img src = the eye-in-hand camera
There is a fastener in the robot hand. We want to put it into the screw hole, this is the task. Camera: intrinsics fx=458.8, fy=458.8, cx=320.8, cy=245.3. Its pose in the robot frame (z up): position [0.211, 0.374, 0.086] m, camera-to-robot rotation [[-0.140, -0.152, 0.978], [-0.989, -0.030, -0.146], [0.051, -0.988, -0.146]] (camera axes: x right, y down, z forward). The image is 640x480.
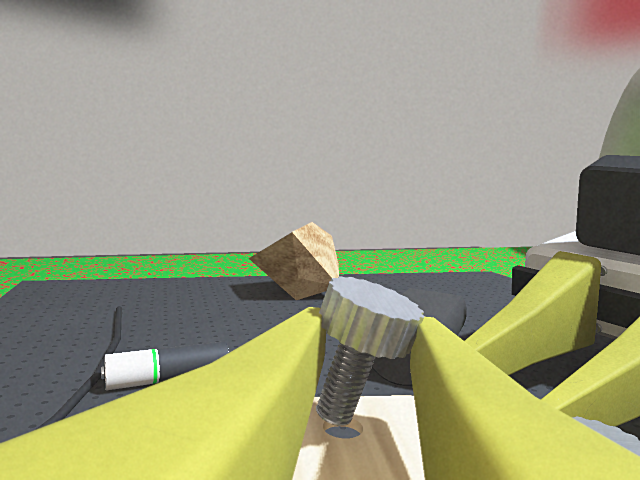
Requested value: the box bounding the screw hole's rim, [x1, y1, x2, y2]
[322, 416, 363, 438]
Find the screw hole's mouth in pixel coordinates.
[342, 427]
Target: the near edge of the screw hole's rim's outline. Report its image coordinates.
[342, 438]
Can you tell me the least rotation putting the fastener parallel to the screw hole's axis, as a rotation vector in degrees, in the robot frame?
[-14, 7, 0]
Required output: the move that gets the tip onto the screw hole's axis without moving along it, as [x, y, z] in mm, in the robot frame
[-0.4, -2.7, 0.0]
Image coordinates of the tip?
[333, 414]
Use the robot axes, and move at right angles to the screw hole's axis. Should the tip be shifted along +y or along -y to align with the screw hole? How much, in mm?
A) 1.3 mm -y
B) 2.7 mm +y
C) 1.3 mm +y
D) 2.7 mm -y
D
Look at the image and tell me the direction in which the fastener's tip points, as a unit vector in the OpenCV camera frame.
[-0.31, 0.93, 0.21]
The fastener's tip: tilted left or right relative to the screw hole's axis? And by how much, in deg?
15.4 degrees left
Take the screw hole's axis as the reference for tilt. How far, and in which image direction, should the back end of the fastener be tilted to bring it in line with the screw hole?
15.4° to the left
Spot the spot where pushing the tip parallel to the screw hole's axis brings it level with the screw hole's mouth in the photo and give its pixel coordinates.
[332, 426]
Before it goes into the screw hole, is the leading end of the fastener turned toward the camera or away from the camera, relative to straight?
away
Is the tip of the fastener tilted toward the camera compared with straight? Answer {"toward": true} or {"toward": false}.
{"toward": false}
